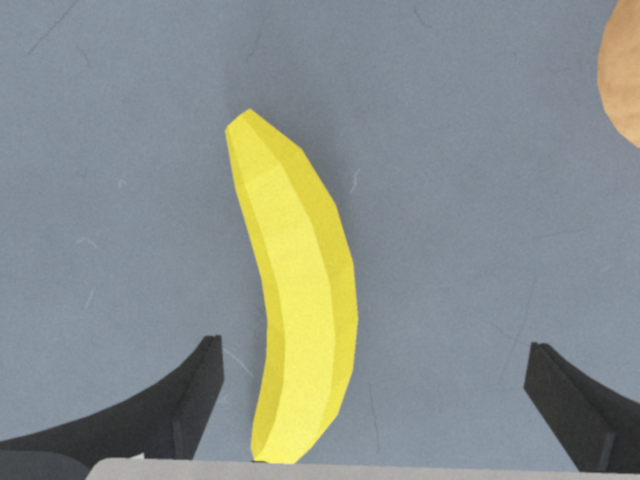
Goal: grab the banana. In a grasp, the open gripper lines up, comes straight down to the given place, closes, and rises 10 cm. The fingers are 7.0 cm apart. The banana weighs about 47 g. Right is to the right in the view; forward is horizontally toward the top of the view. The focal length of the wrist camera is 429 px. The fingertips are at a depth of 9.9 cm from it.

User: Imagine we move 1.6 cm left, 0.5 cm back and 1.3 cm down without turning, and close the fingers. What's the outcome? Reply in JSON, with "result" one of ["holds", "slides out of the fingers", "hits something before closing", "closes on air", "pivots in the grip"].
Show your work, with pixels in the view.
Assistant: Open fingertips: (176, 344) and (439, 351)
Their height above the table: 3.3 cm
Way in: clear.
Between the pads: nothing. They close 0.9 cm short of it.
Answer: {"result": "closes on air"}
